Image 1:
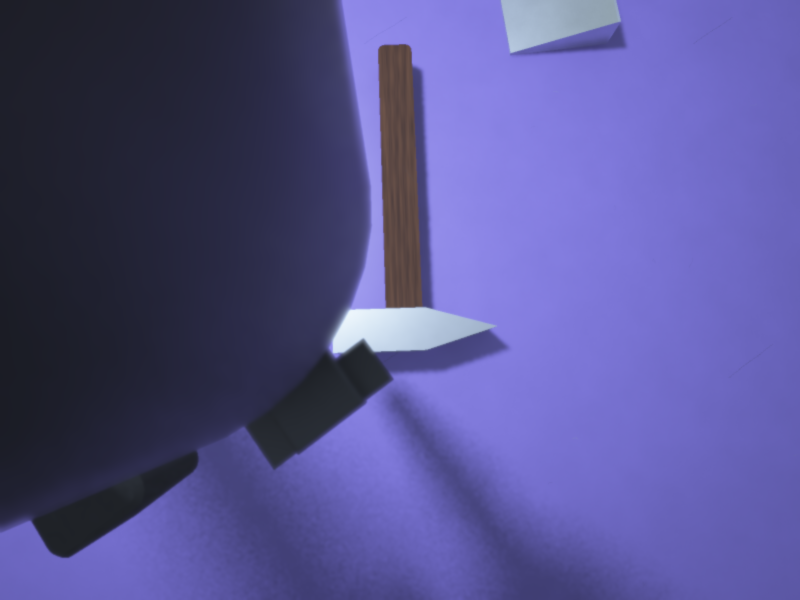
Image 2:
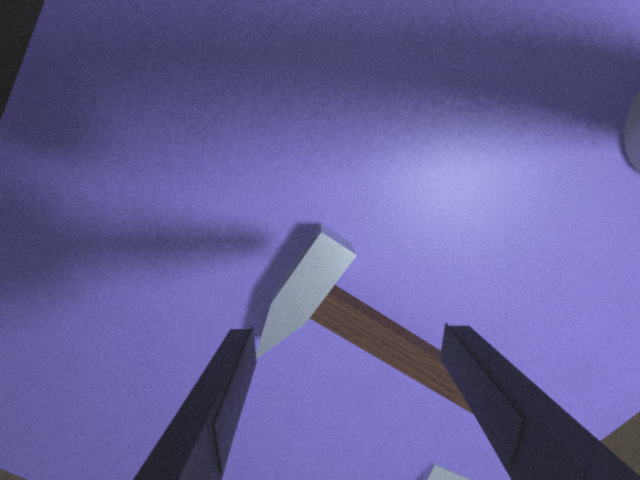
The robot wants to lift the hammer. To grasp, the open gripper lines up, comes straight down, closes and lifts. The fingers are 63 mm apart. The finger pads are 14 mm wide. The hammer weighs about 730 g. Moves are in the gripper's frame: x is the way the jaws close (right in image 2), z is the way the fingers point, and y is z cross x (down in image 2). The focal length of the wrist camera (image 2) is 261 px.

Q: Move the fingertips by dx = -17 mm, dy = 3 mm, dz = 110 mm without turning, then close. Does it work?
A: No.

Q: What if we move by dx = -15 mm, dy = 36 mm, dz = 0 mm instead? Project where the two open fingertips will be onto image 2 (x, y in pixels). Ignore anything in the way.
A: [223, 427] and [391, 424]

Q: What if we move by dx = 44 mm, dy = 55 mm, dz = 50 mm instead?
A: [358, 367] and [466, 365]
